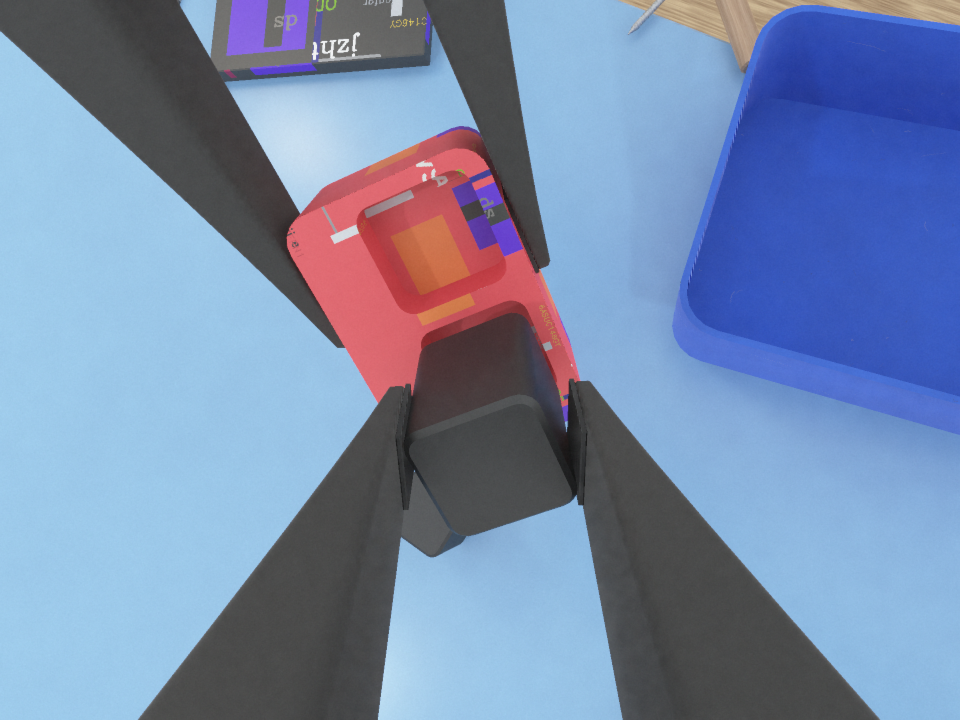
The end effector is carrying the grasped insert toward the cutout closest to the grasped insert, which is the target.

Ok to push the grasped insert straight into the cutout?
Yes. It's lined up and straight, so slide it straight in.
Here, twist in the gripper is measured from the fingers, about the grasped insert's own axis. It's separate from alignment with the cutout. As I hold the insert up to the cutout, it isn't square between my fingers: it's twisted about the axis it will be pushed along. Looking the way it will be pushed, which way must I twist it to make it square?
Clockwise
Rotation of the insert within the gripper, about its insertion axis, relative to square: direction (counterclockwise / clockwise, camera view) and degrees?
counterclockwise, 21.7°
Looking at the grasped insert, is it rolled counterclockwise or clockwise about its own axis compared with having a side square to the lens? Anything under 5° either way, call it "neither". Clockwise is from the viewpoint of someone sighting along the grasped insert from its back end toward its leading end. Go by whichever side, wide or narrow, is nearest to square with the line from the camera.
Counterclockwise
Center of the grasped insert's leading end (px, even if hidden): [490, 374]
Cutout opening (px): [489, 363]
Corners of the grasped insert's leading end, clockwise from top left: [420, 350], [519, 311], [557, 397], [464, 431]
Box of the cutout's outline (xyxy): [414, 295, 561, 425]
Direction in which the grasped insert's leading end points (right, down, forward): [0.01, -0.47, 0.88]
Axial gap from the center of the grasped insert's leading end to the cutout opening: 5 mm
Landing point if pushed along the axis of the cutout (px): [490, 363]
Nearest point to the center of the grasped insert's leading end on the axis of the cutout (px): [490, 374]
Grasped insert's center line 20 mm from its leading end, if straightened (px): [491, 419]
